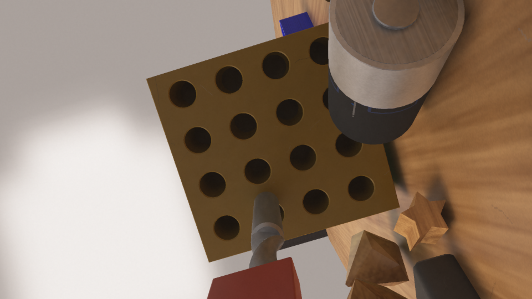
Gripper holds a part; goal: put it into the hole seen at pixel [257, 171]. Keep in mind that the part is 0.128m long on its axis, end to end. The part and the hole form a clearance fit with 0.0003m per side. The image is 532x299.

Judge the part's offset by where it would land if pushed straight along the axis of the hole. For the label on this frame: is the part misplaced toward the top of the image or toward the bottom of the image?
Bottom
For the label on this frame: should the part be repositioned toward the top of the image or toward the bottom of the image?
Top
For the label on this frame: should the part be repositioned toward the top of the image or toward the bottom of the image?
Top
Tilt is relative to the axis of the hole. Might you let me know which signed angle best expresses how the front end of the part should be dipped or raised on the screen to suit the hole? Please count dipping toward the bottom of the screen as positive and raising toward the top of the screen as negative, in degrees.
-3°
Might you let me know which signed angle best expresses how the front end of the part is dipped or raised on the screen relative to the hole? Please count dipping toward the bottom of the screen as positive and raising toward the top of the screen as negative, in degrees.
+3°
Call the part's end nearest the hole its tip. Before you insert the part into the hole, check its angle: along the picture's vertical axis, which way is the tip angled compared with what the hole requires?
Down
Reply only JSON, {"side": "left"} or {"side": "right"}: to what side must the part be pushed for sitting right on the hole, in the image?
{"side": "left"}
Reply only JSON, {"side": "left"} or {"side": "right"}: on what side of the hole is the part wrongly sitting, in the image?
{"side": "right"}
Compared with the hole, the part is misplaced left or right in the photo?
Right
